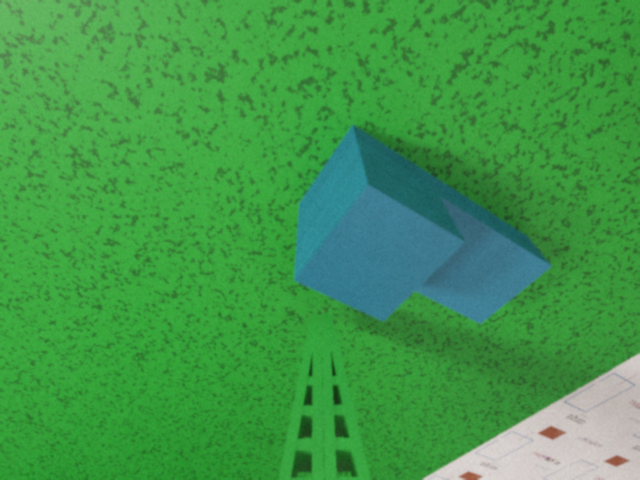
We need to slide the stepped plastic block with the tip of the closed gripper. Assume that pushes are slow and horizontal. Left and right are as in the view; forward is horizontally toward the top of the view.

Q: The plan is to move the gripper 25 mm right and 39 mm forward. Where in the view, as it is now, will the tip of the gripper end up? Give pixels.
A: (397, 242)

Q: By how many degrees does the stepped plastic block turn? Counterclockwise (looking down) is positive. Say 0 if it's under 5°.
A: 0

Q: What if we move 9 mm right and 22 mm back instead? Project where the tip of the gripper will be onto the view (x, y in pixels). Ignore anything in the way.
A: (341, 361)
